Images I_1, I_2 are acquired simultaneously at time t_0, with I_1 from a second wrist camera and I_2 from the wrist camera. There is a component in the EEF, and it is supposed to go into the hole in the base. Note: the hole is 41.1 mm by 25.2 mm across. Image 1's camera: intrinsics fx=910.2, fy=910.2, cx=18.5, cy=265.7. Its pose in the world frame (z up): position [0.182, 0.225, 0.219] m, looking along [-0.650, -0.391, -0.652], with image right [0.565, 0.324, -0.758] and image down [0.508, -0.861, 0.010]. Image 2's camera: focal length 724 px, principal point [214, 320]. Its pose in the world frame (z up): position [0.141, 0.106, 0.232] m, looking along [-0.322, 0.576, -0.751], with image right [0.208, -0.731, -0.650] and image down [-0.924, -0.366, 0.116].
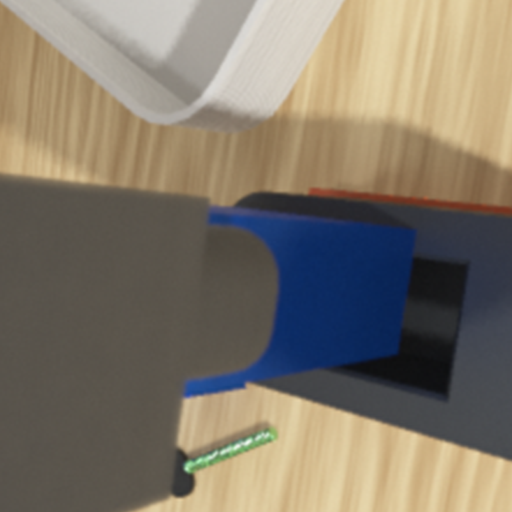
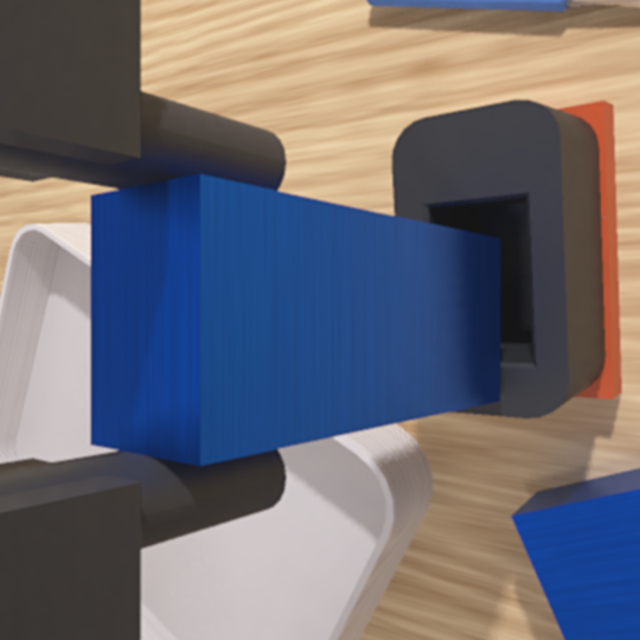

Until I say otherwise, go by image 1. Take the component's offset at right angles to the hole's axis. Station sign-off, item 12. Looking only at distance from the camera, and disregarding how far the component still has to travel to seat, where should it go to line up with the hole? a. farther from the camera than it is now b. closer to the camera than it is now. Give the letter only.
b
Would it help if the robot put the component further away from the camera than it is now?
No
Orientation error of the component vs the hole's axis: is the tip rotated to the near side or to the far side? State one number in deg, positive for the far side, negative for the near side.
7
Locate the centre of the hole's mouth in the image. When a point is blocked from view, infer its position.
[352, 310]
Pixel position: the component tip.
[308, 275]
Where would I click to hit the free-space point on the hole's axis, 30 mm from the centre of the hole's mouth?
[267, 317]
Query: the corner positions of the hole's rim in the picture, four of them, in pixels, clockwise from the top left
[274, 236], [463, 264], [443, 396], [259, 348]
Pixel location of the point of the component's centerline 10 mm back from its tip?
[286, 275]
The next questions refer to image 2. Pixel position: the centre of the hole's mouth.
[477, 283]
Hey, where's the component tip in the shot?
[453, 319]
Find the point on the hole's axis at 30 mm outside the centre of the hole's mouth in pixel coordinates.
[427, 293]
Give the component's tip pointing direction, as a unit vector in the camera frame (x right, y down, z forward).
[0.68, 0.00, 0.74]
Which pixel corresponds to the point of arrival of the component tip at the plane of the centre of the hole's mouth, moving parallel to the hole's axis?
[457, 318]
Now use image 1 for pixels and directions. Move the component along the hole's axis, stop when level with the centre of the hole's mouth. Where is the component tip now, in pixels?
[316, 275]
